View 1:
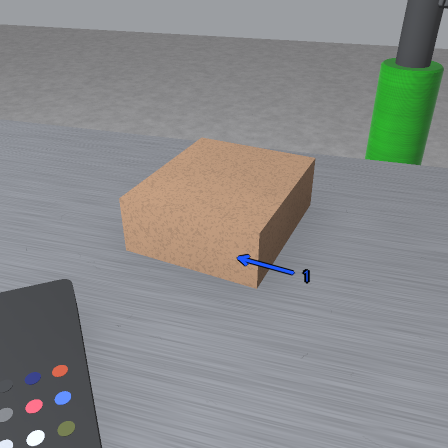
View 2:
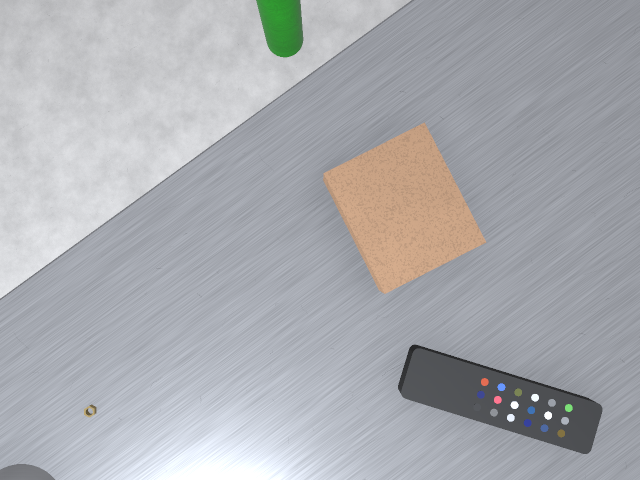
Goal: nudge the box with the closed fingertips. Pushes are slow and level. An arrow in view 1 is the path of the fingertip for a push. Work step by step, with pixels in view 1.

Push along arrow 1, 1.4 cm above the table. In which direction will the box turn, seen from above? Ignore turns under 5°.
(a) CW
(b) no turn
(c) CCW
Center of mass: (225, 202)
Path: (292, 272) to (239, 258)
Looking along the push, its line passes 5.1 cm left of the center of mass.
Pushing on the left turns it clockwise.
Answer: a
